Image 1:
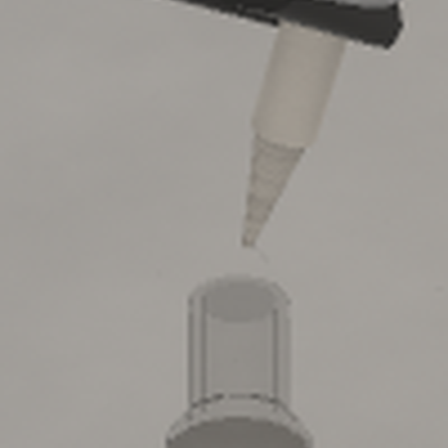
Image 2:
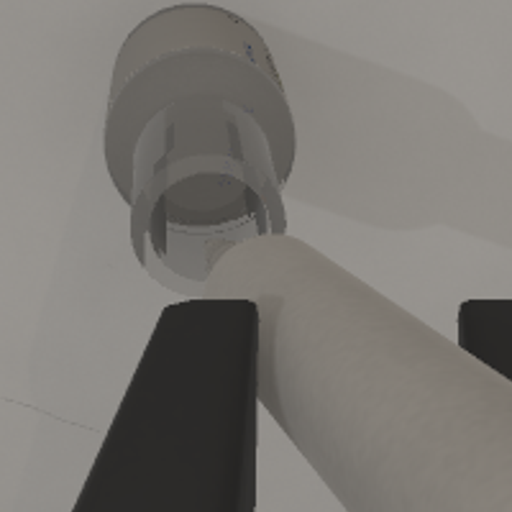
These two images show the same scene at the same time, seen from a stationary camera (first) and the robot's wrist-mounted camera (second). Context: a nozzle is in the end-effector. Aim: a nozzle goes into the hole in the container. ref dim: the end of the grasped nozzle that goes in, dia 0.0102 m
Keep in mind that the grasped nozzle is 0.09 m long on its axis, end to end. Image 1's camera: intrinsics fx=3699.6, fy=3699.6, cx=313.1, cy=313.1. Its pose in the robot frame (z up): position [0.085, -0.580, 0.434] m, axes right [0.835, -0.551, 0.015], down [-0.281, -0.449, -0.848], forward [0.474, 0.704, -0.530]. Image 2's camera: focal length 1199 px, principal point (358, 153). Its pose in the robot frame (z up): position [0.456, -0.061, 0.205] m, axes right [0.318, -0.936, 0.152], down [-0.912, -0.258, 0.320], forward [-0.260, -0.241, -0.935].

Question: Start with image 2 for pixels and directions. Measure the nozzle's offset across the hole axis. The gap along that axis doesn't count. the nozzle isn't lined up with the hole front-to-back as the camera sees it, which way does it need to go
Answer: back, away from the camera
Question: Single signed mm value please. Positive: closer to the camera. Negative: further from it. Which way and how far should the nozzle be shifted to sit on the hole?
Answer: -2.2
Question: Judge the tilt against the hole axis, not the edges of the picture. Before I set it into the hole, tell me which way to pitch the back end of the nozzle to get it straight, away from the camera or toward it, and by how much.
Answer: Away from the camera by 10.4°
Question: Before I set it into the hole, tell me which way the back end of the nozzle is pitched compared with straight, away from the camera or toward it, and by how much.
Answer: Toward the camera by 10.4°
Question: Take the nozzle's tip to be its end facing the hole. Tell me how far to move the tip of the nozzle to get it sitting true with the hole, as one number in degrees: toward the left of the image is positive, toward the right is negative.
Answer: -11.0°
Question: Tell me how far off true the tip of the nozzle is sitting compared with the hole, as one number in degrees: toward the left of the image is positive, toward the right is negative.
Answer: 11.0°
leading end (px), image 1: (247, 245)
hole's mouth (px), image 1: (239, 302)
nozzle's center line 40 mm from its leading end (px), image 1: (305, 59)
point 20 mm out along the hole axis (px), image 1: (239, 210)
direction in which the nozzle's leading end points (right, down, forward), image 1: [-0.27, 0.83, 0.48]
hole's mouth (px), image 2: (208, 227)
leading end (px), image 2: (211, 247)
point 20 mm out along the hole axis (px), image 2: (215, 298)
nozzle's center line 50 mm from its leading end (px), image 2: (355, 380)
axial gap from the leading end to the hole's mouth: 11.4 mm
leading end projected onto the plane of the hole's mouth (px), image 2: (208, 211)
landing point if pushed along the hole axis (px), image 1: (246, 297)
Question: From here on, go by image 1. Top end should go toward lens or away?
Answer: toward
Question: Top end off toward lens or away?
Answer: away
